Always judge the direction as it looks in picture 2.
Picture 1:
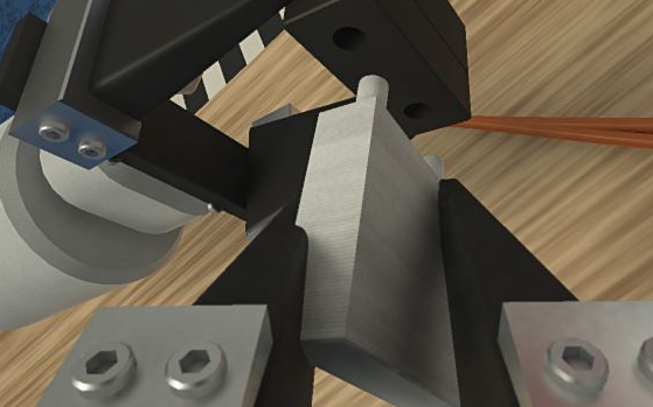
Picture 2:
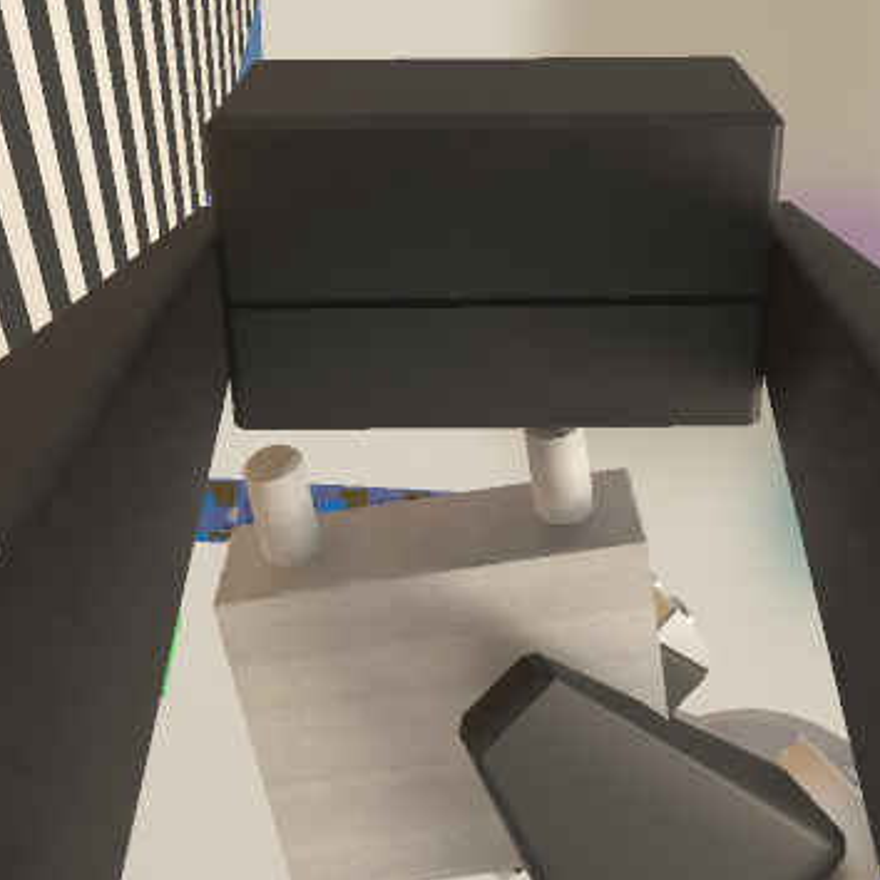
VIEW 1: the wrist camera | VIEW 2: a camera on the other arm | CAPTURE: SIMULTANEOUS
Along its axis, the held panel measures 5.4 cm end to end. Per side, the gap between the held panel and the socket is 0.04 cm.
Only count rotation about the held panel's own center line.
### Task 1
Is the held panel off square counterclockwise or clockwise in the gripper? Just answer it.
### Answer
clockwise
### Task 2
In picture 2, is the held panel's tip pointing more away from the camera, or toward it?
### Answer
toward
